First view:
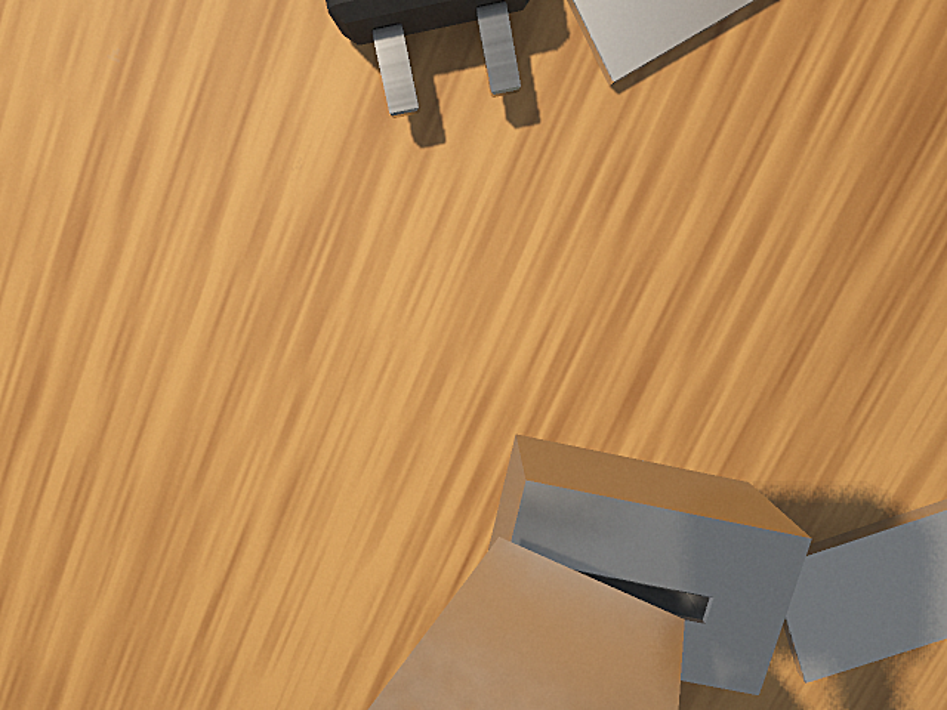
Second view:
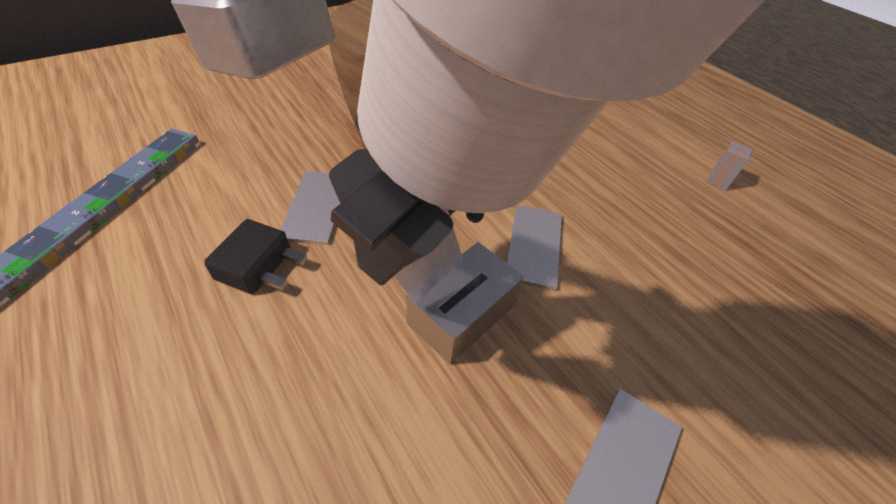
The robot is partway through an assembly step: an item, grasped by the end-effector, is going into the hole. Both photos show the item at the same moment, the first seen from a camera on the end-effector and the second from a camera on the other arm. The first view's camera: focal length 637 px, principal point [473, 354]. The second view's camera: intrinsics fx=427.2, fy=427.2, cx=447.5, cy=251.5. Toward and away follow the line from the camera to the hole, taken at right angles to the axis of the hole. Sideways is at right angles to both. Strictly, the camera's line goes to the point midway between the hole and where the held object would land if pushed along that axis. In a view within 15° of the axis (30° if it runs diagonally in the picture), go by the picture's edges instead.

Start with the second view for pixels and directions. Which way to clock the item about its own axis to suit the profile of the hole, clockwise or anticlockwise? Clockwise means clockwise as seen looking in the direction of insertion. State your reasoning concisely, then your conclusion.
Across its tip, its midline runs from [412, 301] to [460, 257]
Matched to the hole, that would run from [414, 302] to [459, 255]
So it's rolled about 4° clockwise
=> anticlockwise
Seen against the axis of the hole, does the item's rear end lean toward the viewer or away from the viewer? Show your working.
Tip at [437, 278]
30 mm back along its center line: [425, 257]
If it were straight, that would be at [439, 242]
The difference has a component of 14.0 px toward the viewer
At about 1.58 px/mm, that's 14.0 / 1.58 = 8.9 mm
Its rear end leans asin(8.9 / 30) = 17° that way, so its tip points away from the viewer
=> toward
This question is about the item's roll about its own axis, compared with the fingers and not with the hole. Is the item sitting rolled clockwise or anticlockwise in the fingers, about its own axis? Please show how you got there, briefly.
Across its tip, its midline runs from [412, 301] to [460, 257]
Square in the fingers, that would run from [418, 305] to [455, 252]
So it's rolled about 13° clockwise
=> clockwise
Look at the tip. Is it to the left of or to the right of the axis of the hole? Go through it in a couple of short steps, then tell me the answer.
Tip at [437, 278], hole at [463, 291]
Gap along the axis ≈ 16.6 mm
Pushed straight in, it lands at [435, 296]
Its miss has a component of 27.4 px to the left
Scale that way ≈ 1.74 px/mm
Offset = 27.4 / 1.74 = 15.7 mm
=> left
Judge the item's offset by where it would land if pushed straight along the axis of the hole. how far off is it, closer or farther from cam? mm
closer, 5.3 mm
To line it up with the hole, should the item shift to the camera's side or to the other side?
the other side
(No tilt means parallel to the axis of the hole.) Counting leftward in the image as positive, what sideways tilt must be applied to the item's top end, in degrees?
-11°
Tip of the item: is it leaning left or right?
Right.
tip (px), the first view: [584, 585]
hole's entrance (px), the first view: [624, 594]
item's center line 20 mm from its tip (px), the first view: [560, 647]
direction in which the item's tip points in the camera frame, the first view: [0.34, -0.14, 0.93]
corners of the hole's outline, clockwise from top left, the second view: [438, 307], [481, 272], [488, 277], [445, 313]
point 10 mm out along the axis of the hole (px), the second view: [465, 281]
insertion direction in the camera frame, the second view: [-0.06, 0.64, 0.76]
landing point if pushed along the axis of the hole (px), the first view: [570, 542]
